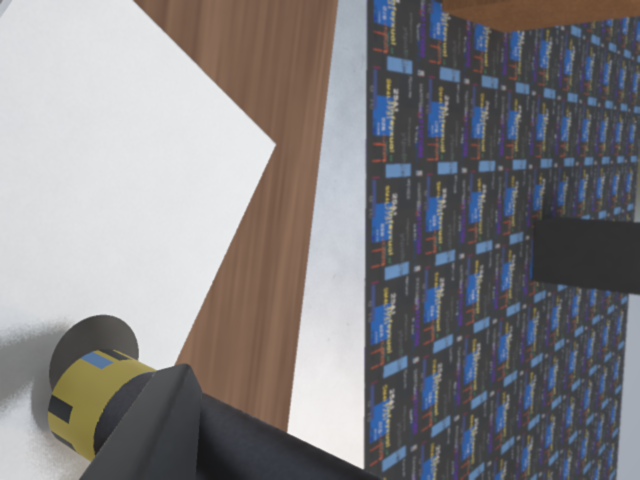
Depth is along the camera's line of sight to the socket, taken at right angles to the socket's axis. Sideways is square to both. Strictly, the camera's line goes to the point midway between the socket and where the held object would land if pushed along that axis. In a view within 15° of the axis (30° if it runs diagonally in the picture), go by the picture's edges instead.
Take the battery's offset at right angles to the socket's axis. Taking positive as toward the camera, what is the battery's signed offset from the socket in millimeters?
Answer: +1 mm

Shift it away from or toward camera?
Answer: Away

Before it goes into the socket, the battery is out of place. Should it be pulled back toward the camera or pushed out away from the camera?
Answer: Pushed out

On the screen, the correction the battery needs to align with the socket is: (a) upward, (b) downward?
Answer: (a) upward

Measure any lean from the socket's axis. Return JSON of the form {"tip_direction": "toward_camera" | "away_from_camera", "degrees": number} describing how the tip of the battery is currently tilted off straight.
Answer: {"tip_direction": "toward_camera", "degrees": 8}

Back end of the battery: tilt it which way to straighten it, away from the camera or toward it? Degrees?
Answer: Toward the camera, 8°

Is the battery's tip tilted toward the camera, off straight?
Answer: Yes.

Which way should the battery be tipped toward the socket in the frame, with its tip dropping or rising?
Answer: dropping

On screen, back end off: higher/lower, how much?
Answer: Lower, 4°
